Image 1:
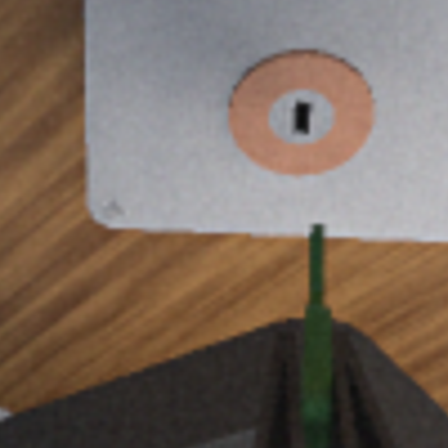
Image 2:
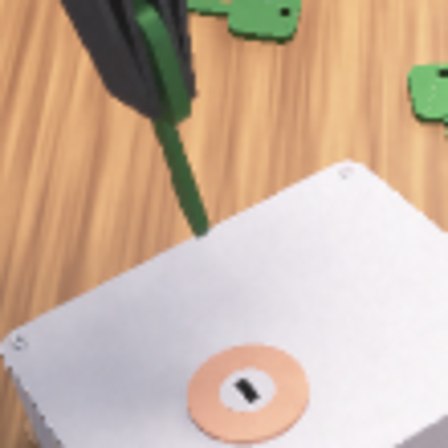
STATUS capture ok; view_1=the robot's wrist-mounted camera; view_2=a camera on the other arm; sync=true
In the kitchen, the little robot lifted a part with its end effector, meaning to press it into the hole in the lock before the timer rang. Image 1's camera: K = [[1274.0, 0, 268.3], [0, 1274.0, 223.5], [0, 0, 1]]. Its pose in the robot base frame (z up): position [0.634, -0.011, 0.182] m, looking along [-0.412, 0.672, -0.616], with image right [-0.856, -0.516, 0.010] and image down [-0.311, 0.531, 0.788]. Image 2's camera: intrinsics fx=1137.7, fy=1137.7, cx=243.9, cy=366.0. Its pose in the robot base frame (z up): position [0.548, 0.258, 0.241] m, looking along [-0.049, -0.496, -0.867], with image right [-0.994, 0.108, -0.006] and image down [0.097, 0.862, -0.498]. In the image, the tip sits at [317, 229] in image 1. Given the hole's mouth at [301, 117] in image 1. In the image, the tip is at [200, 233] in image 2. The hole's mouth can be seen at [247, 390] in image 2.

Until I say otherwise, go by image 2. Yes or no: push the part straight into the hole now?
No. Swing the part's rear end 5.6° right and 2.0° towards the camera, pivoting on its tip. Roll it 3.4° clockwise, as seen from its rear end. Move the part 3 mm right and 7 mm towards the camera. Then guide it straight in.
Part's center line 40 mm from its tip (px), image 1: [314, 399]
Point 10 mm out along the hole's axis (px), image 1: [304, 148]
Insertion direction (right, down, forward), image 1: [-0.03, -0.63, 0.78]
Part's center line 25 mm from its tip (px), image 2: [166, 133]
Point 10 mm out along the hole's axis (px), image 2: [241, 361]
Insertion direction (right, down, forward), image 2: [0.13, 0.65, 0.75]
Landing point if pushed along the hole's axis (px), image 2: [229, 370]
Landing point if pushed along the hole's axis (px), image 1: [304, 84]
